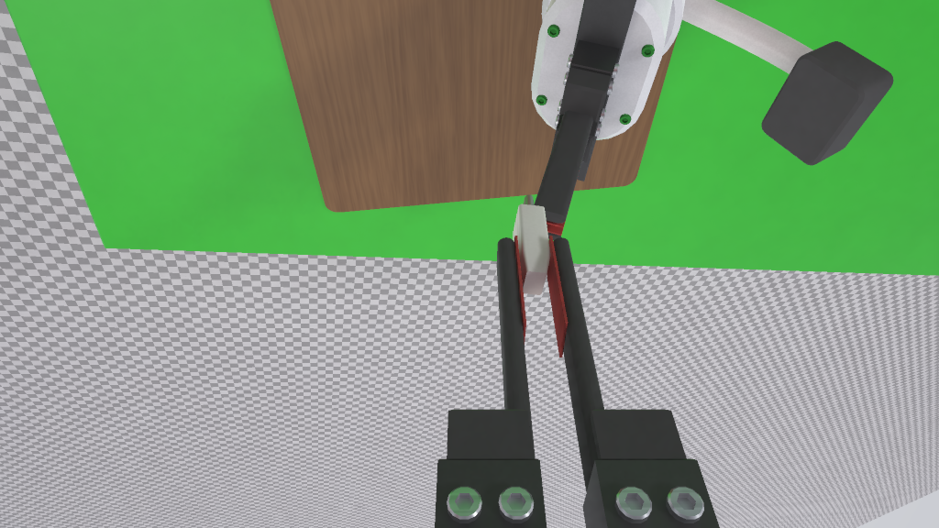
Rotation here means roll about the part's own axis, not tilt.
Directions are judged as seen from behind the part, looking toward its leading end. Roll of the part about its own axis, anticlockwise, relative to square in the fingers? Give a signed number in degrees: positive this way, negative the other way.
-6.8

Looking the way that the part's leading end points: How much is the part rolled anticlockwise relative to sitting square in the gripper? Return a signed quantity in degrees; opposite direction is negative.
-6.8

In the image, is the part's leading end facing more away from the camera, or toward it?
Away
